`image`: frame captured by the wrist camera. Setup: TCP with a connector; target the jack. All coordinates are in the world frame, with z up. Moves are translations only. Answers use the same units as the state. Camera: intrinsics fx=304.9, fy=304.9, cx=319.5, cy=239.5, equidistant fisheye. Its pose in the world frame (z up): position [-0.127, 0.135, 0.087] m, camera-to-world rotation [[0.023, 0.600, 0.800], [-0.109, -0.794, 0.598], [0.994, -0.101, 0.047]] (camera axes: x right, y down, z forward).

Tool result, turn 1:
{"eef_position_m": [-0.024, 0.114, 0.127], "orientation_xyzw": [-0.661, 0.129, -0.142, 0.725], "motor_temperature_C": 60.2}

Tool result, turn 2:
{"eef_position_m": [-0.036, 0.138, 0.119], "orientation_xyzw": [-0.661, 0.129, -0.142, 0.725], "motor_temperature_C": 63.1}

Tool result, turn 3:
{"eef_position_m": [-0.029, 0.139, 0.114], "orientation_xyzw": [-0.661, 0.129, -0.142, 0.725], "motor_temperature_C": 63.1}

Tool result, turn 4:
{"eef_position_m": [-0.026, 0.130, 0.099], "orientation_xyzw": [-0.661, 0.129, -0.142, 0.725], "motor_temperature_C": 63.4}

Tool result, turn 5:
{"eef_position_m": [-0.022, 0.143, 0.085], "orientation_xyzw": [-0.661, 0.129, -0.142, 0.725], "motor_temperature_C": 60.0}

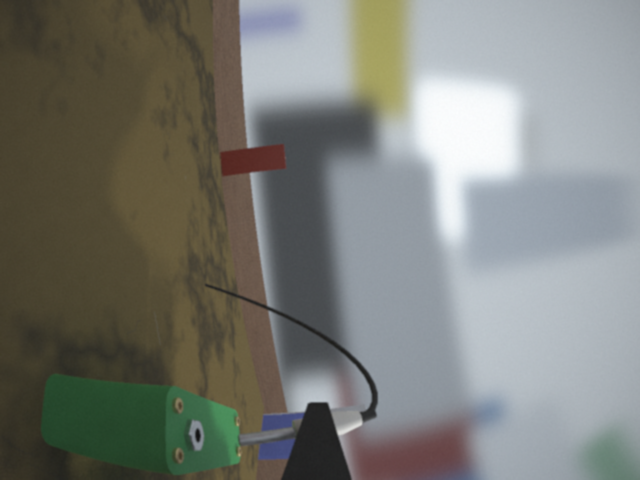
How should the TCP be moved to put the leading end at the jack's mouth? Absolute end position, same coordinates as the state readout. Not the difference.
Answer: [-0.030, 0.144, 0.075]
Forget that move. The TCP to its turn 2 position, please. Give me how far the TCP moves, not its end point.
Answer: [-0.014, -0.005, 0.034]
